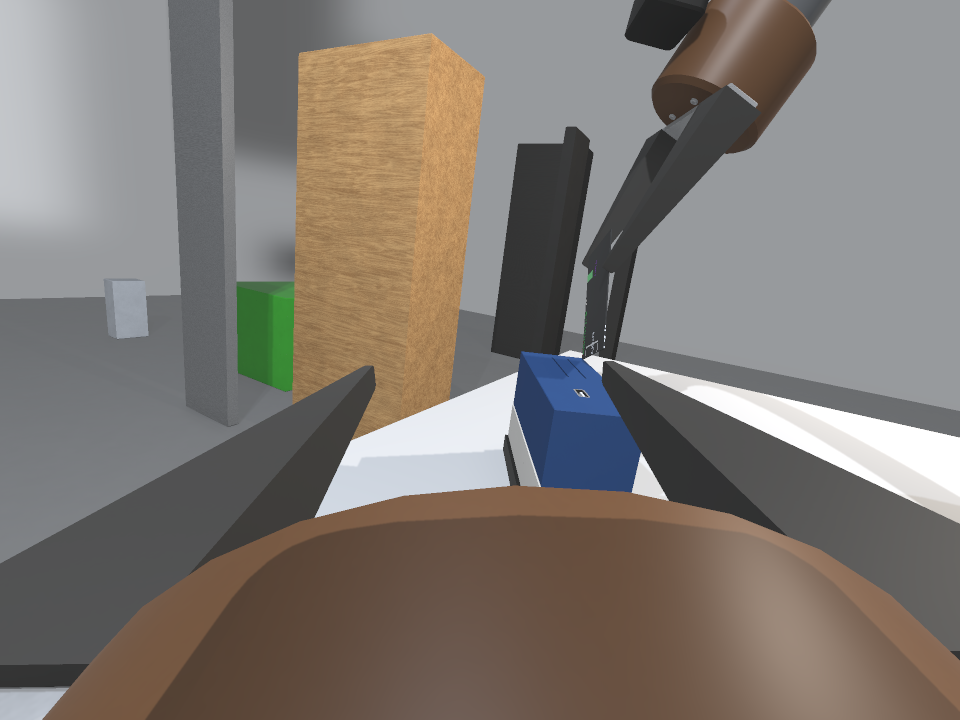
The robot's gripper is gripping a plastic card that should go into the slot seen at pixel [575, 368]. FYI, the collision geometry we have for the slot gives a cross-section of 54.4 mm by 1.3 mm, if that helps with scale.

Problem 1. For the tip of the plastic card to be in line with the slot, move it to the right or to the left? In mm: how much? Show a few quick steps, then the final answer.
Tip at (592, 354), slot at (575, 368)
Gap along the axis ≈ 11.2 mm
Pushed straight in, it lands at (589, 369)
Its miss has a component of 13.7 px to the right
Scale that way ≈ 1.39 px/mm
Offset = 13.7 / 1.39 = 9.9 mm
So: left, 9.9 mm
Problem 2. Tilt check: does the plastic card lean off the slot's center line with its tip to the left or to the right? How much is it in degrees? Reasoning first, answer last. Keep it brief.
Tip at (592, 354)
50 mm back along its center line: (596, 289)
If it were straight, that would be at (605, 286)
The difference has a component of 7.8 px to the left
At about 1.41 px/mm, that's 7.8 / 1.41 = 5.5 mm
Its tail end leans asin(5.5 / 50) = 6° that way, so its tip points to the right
So: right, 6°
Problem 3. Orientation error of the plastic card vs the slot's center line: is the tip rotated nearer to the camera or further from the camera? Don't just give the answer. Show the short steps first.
If it were straight, the plastic card would be seen about 79° from end-on
It's seen about 99° from end-on
Its tail end leans 99 - 79 = 20° further from the camera, so its tip points nearer to the camera
So: nearer
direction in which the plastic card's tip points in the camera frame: [-0.10, 0.99, -0.13]
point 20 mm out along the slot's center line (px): (580, 341)
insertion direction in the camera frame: [-0.12, 0.96, 0.24]
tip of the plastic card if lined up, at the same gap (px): (578, 353)
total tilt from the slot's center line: 22°
